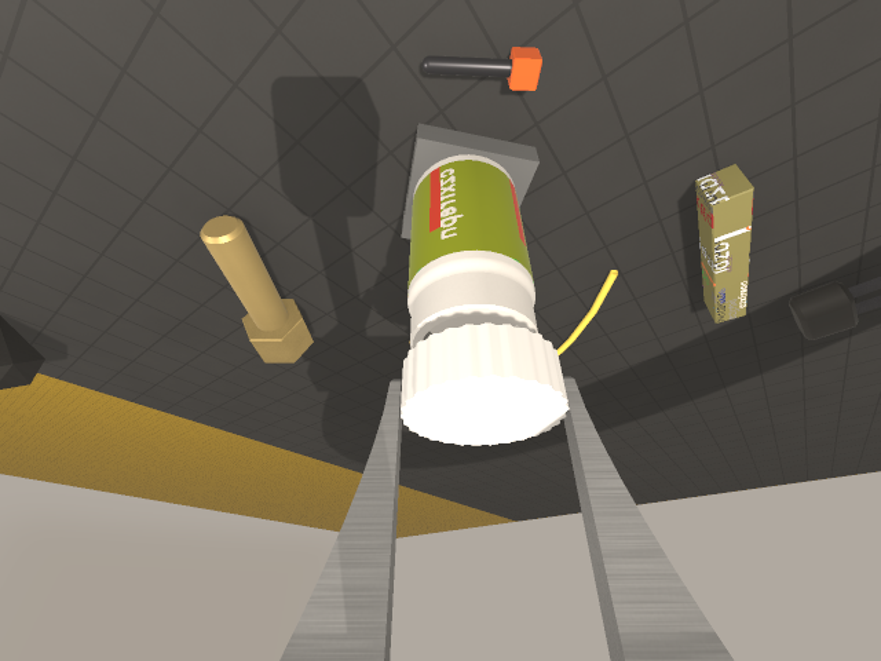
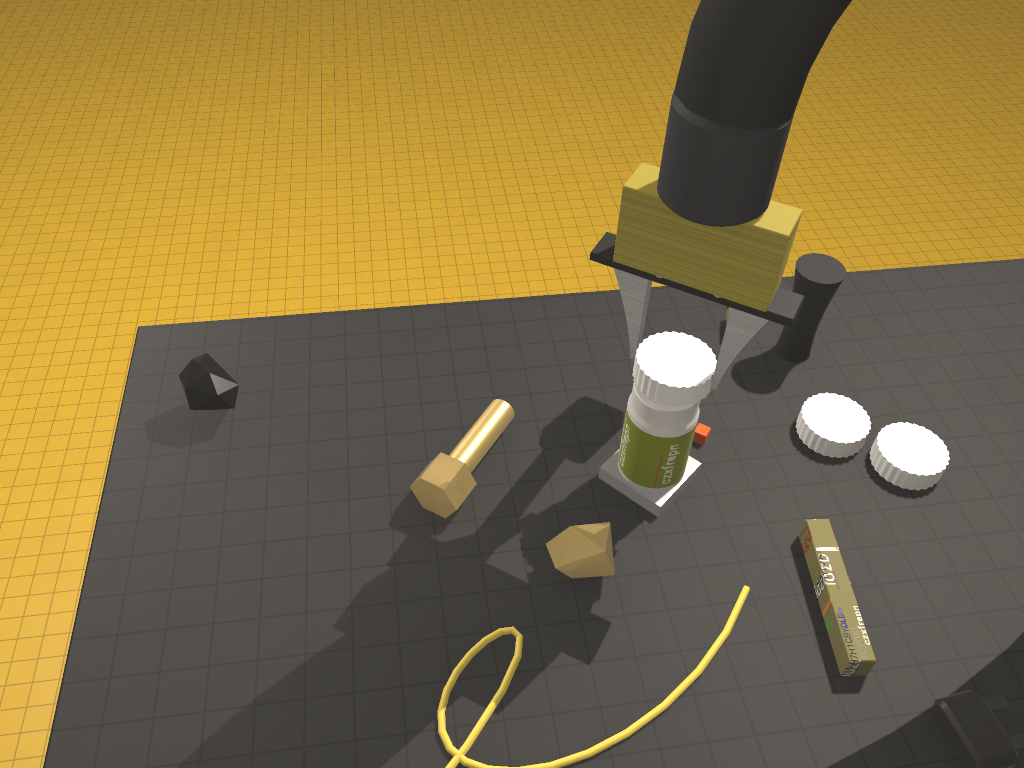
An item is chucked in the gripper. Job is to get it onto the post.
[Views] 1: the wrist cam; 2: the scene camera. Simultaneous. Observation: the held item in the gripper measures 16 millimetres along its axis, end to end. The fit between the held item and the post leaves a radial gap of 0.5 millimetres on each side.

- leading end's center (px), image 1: x=479, y=369
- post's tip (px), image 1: x=473, y=347
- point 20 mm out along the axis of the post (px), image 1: x=477, y=401
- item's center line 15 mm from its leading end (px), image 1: x=483, y=412
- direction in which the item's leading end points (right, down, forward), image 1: [0.00, -0.82, 0.58]
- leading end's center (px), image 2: x=672, y=377
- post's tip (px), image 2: x=667, y=387
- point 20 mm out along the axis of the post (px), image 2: x=672, y=364
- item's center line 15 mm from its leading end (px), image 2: x=676, y=360
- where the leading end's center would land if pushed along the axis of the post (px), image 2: x=670, y=387
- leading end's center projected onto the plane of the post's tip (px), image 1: x=478, y=346

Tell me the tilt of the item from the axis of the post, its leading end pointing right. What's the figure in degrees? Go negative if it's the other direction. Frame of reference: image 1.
0

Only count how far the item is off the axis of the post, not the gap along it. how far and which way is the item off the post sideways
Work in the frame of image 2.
1.4 mm right

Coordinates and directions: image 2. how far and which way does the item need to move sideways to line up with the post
1.4 mm left
